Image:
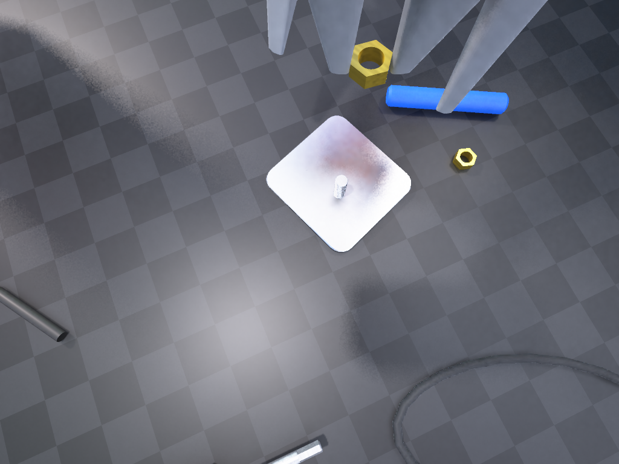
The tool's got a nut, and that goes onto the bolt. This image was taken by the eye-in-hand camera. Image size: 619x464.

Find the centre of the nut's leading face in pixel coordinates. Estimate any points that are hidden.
(369, 71)

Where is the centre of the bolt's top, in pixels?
(341, 180)

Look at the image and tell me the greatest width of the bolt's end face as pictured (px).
12

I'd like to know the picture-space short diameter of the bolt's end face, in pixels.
12

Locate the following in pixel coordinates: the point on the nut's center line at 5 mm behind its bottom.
(371, 58)

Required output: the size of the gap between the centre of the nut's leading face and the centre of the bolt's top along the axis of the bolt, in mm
77.8

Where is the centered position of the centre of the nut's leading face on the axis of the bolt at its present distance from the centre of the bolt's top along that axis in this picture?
(366, 68)

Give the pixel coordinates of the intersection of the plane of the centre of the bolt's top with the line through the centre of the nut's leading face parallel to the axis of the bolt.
(343, 182)

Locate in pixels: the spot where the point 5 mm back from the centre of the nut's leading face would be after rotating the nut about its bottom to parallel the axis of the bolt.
(372, 58)
